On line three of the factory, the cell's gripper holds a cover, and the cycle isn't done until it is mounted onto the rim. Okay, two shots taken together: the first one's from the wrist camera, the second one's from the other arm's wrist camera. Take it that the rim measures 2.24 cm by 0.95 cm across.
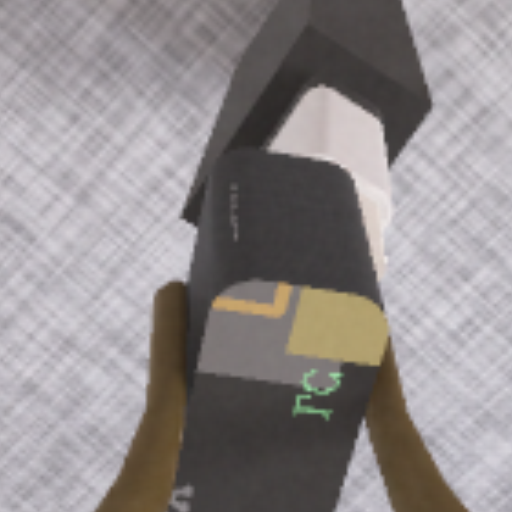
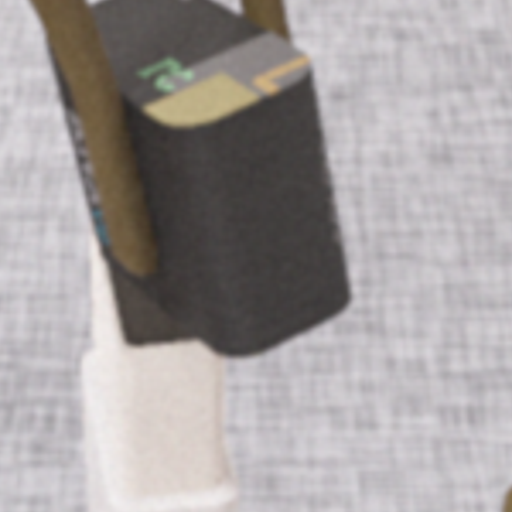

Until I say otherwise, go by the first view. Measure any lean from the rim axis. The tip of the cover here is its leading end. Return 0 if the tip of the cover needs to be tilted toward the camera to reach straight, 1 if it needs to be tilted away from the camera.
1

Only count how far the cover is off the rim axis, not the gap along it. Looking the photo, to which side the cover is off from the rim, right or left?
Left

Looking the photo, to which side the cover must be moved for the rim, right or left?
Right

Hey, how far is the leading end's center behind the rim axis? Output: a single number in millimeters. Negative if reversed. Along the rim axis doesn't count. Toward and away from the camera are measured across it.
-6.0

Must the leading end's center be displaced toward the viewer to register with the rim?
No

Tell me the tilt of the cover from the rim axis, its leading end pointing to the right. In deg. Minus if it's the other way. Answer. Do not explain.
-7

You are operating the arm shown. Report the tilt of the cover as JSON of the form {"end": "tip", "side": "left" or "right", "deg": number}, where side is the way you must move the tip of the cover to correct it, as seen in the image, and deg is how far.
{"end": "tip", "side": "right", "deg": 7}

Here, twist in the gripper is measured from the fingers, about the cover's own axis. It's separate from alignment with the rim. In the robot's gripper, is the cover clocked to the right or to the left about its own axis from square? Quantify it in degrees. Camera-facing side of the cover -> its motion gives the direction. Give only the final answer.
7 degrees right

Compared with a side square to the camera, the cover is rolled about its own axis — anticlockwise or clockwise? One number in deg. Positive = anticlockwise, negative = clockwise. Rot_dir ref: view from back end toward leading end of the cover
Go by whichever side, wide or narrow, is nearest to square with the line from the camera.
-15

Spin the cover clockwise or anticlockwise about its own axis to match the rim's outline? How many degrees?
21 degrees clockwise

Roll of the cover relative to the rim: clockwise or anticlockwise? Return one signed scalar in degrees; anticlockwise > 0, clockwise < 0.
21
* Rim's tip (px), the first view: (288, 325)
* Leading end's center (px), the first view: (261, 276)
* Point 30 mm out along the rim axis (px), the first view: (273, 488)
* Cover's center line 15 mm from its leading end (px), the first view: (268, 368)
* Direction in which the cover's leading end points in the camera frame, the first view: [-0.06, -0.49, 0.87]
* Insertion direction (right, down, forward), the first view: [0.04, -0.34, 0.94]
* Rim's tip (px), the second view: (154, 278)
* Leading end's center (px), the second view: (222, 275)
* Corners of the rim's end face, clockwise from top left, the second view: (87, 214), (186, 205), (227, 348), (120, 359)
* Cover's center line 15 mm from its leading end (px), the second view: (190, 130)
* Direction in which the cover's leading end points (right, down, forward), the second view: [0.19, 0.80, 0.57]
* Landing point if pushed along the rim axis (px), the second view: (222, 297)
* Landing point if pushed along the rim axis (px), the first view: (262, 266)
